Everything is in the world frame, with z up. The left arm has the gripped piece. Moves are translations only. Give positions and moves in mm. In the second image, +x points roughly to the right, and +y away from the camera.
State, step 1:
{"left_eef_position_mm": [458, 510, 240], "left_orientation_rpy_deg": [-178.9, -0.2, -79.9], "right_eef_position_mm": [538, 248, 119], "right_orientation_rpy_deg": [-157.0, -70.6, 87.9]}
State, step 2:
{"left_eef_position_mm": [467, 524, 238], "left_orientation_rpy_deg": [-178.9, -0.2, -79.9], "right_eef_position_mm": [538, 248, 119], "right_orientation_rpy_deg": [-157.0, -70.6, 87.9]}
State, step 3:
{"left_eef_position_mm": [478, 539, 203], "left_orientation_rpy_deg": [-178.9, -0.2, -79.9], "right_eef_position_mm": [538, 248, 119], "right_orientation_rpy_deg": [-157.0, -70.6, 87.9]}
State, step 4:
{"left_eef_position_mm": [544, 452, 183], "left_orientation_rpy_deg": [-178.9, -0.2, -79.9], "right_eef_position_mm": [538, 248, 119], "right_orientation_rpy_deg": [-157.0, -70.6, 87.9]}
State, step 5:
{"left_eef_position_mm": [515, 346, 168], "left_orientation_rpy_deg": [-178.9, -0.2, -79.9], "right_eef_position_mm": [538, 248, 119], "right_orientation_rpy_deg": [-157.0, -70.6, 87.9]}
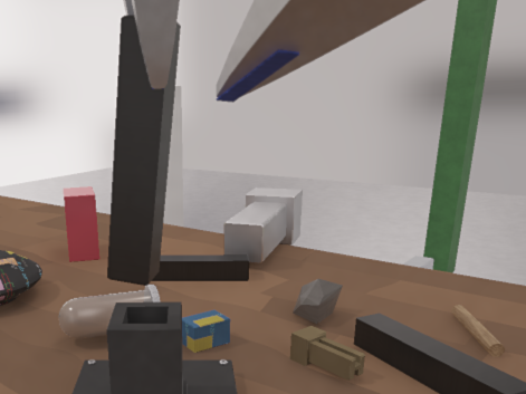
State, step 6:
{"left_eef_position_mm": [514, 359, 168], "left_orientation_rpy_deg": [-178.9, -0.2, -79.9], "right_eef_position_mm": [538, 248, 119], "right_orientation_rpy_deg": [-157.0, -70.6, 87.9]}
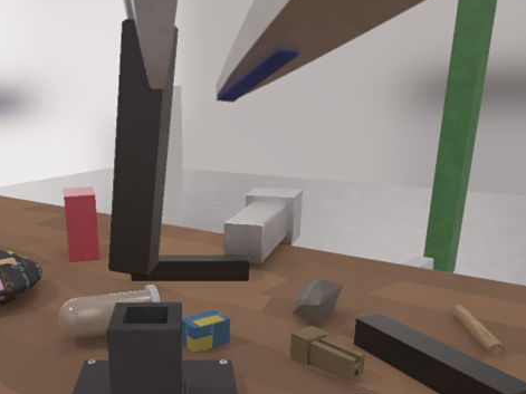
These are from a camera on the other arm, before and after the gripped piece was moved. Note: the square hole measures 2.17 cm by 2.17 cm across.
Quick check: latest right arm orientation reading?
[-157.0, -70.6, 87.9]

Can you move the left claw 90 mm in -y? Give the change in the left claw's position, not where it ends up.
[0, -90, 0]
